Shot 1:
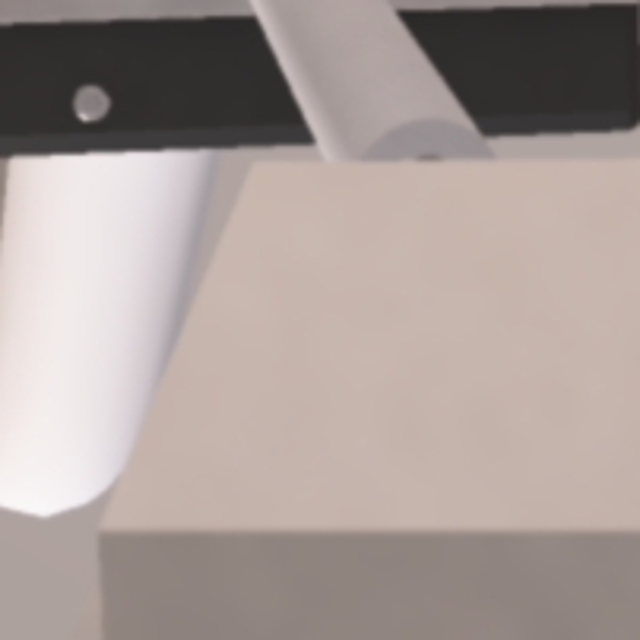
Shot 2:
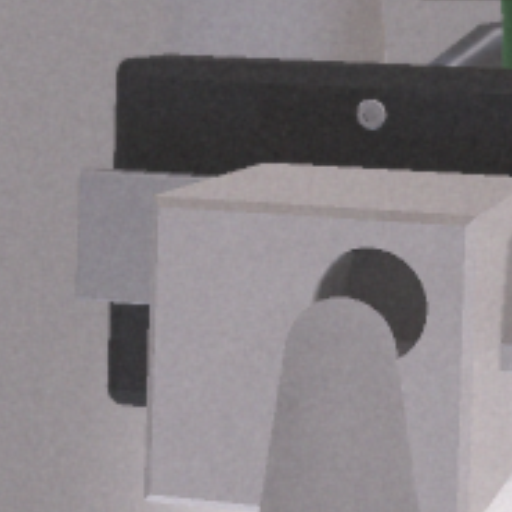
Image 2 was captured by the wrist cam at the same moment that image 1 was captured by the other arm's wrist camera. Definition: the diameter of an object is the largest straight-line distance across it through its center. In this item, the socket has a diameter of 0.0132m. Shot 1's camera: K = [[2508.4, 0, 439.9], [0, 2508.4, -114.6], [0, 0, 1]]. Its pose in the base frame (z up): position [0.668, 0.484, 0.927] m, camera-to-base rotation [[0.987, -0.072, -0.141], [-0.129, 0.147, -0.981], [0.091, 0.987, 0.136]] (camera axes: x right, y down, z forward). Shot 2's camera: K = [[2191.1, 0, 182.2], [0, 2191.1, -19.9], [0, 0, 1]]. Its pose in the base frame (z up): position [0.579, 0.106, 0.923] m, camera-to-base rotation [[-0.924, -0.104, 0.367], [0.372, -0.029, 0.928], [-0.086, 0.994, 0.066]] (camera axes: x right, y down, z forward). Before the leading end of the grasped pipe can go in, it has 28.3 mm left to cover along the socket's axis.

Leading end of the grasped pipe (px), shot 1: (427, 193)
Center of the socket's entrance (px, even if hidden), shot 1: (456, 328)
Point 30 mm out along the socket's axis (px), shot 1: (474, 180)
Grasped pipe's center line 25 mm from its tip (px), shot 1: (373, 101)
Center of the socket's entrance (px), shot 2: (369, 306)
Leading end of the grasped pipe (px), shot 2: (340, 353)
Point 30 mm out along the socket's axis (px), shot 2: (304, 348)
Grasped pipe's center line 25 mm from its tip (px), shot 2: (340, 400)
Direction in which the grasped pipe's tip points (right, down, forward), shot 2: [0.07, 0.00, 1.00]
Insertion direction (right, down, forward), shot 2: [0.30, 0.00, 0.96]
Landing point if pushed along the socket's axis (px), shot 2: (397, 312)
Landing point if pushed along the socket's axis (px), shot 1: (401, 335)

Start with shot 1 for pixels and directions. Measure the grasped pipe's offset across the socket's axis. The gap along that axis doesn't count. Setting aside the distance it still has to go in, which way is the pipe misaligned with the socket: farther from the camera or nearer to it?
Farther

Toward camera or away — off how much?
1 mm away from the camera.

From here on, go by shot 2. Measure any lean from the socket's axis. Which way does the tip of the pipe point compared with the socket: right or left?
Left
